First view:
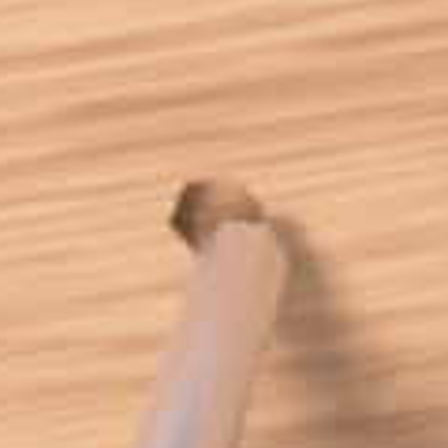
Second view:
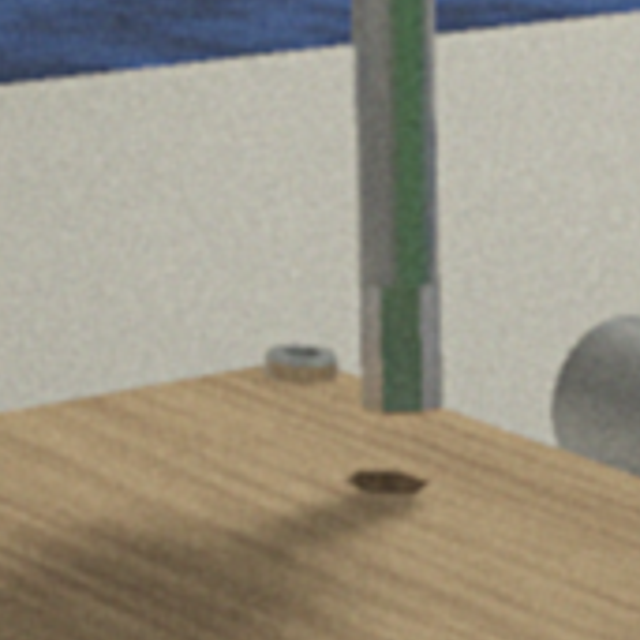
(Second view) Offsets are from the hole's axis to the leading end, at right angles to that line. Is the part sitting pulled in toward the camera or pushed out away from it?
Pulled in toward the camera, 1.3 mm.

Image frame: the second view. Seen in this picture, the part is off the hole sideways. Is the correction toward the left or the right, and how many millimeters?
Toward the left, 0.9 mm

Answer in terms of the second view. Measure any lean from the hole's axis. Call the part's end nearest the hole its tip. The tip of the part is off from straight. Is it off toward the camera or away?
toward

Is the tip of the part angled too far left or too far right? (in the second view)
Too far right

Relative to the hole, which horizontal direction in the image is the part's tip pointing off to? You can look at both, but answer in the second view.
Right
